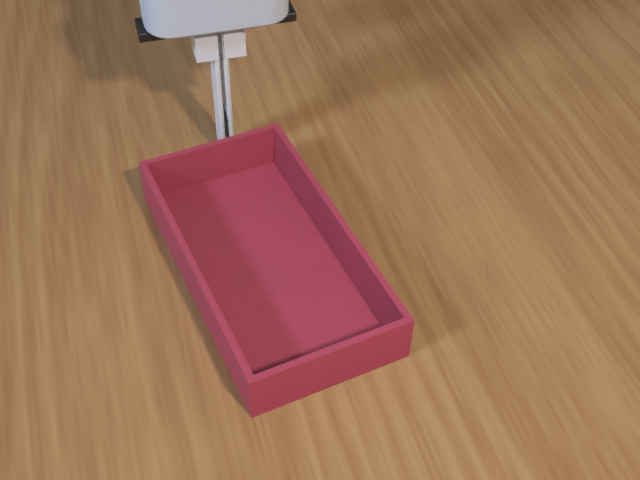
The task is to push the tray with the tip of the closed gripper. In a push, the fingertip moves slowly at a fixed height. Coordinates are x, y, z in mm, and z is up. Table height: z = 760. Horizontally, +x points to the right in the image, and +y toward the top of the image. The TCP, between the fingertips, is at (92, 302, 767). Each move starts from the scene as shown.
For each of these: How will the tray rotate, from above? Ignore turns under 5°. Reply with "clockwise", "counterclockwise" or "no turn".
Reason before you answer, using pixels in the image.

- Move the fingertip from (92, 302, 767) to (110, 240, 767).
Center of mass: (266, 260)
Path: (225, 143) to (245, 206)
Looking along the push, its line passes 1 mm right of the center of mass.
That leaves almost no lever to turn it.
Answer: no turn

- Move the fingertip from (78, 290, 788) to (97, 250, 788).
Center of mass: (266, 260)
Path: (201, 131) to (225, 171)
The line of the push goes through the center of mass.
That leaves almost no lever to turn it.
Answer: no turn

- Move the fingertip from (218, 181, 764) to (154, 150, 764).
Center of mass: (266, 260)
Path: (418, 280) to (313, 318)
Looking along the push, its line passes 48 mm left of the center of mass.
Pushing on the left turns it clockwise.
Answer: clockwise
